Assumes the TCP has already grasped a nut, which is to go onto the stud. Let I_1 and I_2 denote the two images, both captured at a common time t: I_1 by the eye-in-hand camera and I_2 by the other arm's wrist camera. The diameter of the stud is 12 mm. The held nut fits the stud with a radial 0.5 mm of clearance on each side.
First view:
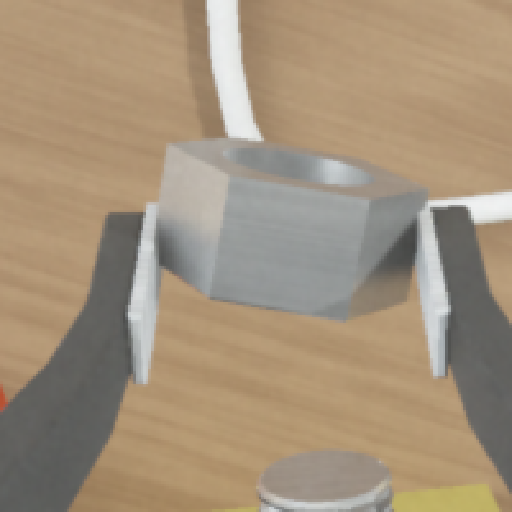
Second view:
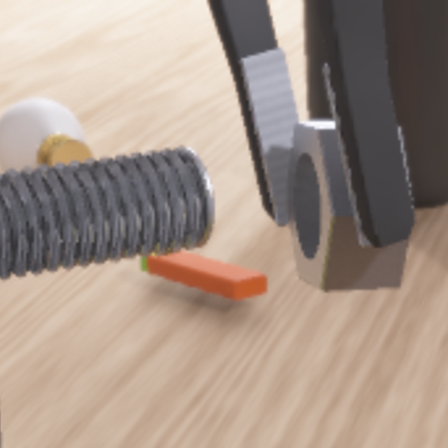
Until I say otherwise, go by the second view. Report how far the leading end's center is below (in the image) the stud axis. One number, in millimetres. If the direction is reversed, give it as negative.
3.0

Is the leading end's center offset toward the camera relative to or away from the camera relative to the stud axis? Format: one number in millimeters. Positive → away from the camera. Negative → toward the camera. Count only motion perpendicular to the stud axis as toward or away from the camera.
3.2

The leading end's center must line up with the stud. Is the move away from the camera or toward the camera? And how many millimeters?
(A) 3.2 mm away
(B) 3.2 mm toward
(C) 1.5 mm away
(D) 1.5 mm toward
B

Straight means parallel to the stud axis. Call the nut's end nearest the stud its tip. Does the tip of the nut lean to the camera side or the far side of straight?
It leans to the far side, by 13°.

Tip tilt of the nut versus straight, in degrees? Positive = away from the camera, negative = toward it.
+13°

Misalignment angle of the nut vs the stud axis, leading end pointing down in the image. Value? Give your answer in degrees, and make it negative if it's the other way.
-6

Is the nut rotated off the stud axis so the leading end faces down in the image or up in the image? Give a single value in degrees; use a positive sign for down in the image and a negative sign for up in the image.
-6

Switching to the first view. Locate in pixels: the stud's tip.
x=323, y=475

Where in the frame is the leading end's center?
x=278, y=282

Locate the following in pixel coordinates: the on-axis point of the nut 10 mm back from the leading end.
x=298, y=168

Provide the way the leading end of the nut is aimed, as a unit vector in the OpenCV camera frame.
[-0.17, 0.96, 0.24]

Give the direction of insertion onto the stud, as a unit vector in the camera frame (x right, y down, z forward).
[0.07, 0.95, 0.31]

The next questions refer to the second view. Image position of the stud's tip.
x=193, y=197

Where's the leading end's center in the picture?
x=307, y=206

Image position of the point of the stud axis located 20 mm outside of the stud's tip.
x=340, y=175

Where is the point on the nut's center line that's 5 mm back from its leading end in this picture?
x=346, y=204

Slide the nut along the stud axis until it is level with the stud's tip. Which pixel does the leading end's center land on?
x=186, y=225

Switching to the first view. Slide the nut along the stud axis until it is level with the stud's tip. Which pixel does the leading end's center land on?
x=292, y=460

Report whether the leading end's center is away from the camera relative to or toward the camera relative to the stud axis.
away
